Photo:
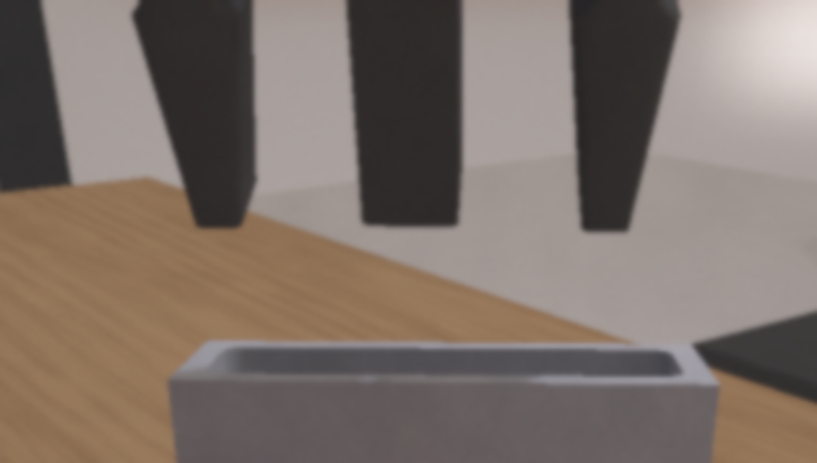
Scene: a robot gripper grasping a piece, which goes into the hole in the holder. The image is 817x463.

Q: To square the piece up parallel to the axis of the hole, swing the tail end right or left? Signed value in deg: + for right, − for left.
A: +1
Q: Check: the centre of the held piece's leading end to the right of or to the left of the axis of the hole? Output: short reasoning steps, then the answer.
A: Leading end at (413, 204), hole at (444, 361)
Gap along the axis ≈ 10.8 mm
Pushed straight in, it lands at (415, 357)
Its miss has a component of 28.9 px left
Scale that way ≈ 13.43 px/mm
Offset = 28.9 / 13.43 = 2.2 mm
So: Left
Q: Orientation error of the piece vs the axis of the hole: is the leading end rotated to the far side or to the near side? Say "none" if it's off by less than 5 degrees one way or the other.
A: Far side
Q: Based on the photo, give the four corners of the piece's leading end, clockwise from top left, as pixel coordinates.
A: (213, 176), (623, 180), (630, 233), (193, 228)
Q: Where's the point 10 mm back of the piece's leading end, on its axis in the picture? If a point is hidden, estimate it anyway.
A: (408, 55)
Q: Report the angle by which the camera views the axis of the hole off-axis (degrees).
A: 77
